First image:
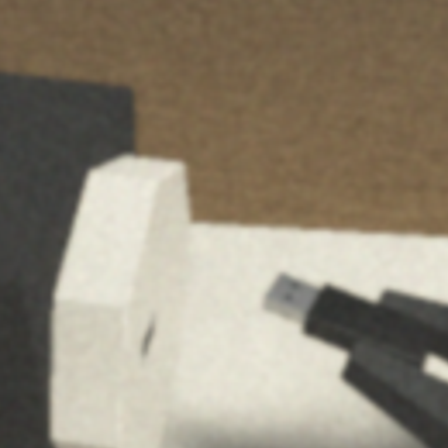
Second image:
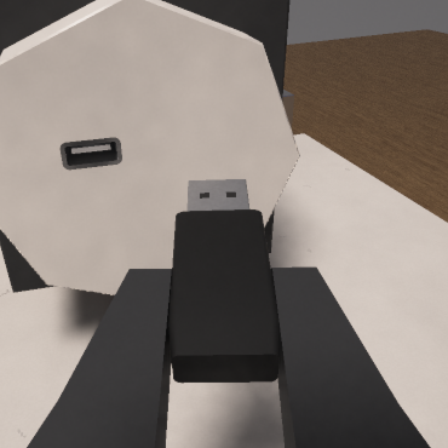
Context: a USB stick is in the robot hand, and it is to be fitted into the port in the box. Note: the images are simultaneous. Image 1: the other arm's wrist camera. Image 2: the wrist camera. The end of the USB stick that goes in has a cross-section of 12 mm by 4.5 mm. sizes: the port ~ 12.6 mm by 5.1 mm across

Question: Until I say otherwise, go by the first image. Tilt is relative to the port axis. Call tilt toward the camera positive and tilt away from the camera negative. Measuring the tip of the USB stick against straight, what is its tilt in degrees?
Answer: -6°

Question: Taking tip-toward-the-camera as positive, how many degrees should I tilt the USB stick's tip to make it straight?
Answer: 6 degrees

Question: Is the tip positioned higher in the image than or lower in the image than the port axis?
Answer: Higher

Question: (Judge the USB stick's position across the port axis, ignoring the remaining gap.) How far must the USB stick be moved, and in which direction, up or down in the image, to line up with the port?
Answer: 16.0 mm down

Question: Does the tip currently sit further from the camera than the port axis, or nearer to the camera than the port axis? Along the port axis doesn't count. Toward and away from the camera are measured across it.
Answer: Further

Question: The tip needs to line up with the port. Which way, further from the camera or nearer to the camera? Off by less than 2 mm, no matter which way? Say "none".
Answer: Nearer
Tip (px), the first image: (270, 289)
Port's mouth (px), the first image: (148, 337)
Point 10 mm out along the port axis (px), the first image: (188, 342)
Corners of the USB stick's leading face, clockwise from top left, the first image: (280, 270), (276, 283), (260, 309), (263, 296)
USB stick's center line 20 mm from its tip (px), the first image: (341, 318)
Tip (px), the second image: (217, 188)
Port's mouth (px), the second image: (91, 153)
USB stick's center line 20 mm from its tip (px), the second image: (220, 252)
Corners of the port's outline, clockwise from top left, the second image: (64, 146), (116, 141), (118, 160), (67, 165)
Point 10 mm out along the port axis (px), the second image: (94, 170)
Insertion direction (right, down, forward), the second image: [-0.22, -0.50, 0.84]
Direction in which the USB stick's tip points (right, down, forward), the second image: [0.02, -0.63, 0.78]
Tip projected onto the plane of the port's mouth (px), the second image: (188, 141)
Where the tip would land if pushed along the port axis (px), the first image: (169, 276)

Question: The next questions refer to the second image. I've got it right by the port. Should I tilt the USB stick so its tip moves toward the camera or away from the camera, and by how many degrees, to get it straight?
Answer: Tip away from the camera, 4°

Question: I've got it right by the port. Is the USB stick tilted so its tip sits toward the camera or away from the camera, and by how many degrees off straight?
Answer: Tip toward the camera, 4°
